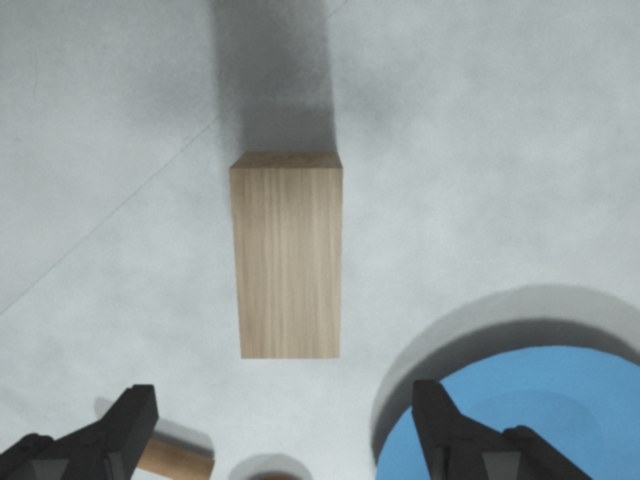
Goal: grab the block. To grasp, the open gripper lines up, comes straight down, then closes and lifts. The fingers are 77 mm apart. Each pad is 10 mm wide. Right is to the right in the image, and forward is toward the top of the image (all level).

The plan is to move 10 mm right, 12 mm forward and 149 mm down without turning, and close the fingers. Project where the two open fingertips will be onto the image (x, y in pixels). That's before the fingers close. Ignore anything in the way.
(251, 220) and (379, 219)

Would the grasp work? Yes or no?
No

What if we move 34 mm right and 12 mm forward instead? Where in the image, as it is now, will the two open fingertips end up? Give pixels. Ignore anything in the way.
(268, 366) and (528, 362)

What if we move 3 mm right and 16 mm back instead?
(172, 442) and (417, 439)
